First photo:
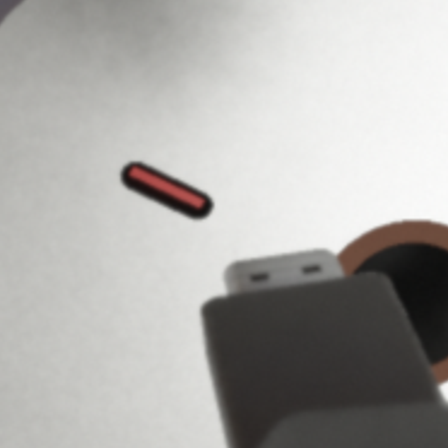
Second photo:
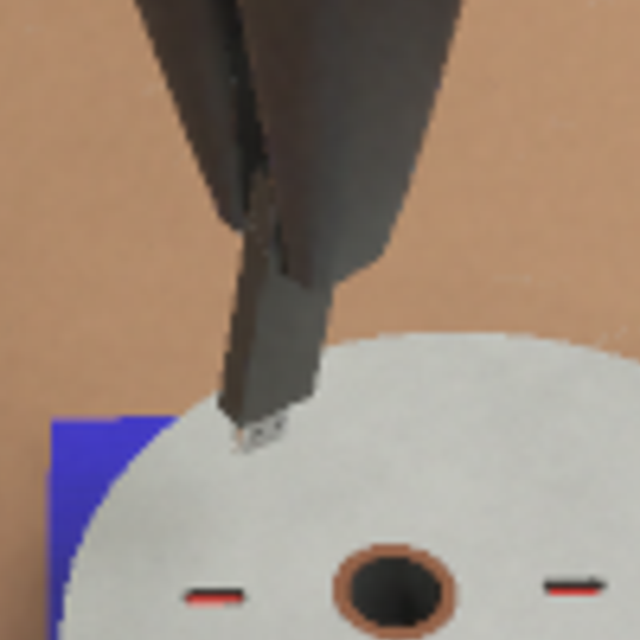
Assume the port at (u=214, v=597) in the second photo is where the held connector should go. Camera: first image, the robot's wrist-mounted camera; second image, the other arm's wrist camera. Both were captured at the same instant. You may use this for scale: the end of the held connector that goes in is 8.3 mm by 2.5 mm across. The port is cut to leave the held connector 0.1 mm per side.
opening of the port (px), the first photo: [167, 191]
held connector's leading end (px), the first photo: [279, 268]
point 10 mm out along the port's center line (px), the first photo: [166, 238]
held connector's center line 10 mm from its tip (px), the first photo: [303, 336]
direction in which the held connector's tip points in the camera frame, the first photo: [-0.15, -0.40, 0.90]
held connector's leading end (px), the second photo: [258, 441]
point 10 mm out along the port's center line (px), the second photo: [215, 546]
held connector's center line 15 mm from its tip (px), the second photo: [273, 355]
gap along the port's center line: 22 mm
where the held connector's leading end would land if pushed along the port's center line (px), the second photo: [255, 558]
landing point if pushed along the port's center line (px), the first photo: [263, 156]
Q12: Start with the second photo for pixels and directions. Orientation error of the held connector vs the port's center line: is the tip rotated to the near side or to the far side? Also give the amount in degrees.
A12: 1° to the near side
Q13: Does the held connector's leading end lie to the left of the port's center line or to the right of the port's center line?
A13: right
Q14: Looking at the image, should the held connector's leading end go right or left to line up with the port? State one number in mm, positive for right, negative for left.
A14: -5
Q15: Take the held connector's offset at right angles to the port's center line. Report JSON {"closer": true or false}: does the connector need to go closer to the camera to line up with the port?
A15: {"closer": true}
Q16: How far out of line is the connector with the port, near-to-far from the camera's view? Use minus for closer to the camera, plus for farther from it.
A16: +7 mm
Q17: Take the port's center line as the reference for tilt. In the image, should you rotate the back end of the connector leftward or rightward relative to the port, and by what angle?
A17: Leftward, 6°
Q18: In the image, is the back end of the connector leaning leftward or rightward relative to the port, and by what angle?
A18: Rightward, 6°
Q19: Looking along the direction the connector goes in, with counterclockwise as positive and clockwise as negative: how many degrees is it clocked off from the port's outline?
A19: 34°
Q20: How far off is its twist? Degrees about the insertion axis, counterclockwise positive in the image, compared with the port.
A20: +34
